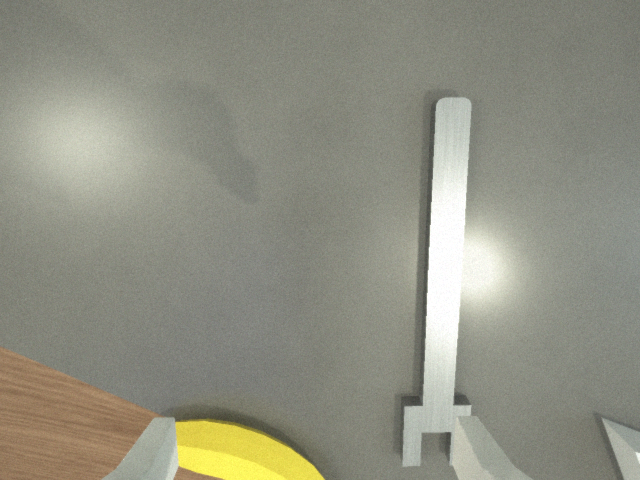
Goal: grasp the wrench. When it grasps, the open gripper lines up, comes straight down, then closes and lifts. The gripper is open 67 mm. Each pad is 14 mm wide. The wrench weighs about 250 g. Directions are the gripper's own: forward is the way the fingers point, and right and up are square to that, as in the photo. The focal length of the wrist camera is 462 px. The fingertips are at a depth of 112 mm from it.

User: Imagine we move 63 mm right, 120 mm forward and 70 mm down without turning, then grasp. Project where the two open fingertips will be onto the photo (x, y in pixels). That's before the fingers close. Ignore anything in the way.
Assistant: (372, 407) and (498, 406)

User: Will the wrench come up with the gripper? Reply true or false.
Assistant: true
